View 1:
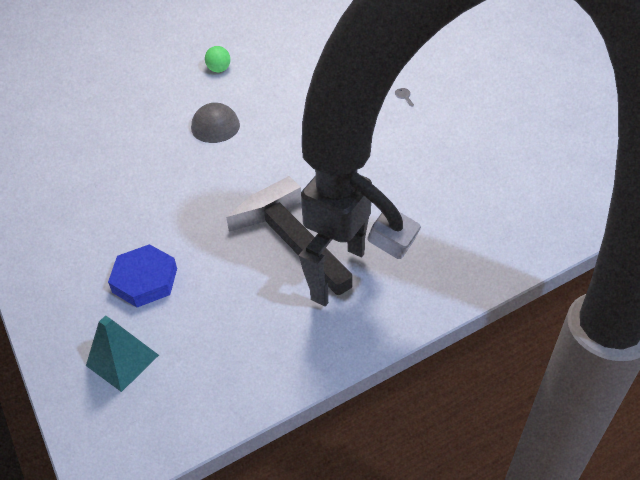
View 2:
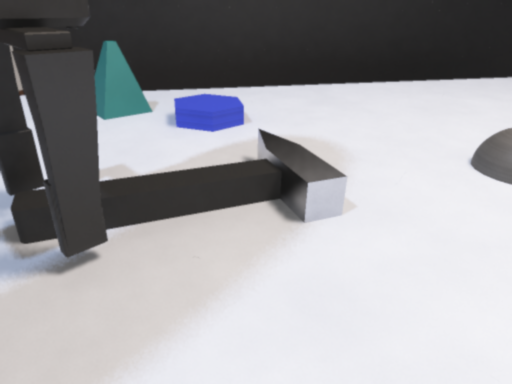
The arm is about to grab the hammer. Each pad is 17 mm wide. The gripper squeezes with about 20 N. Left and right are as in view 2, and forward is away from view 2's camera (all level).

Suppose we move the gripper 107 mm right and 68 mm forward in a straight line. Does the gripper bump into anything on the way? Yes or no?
Yes
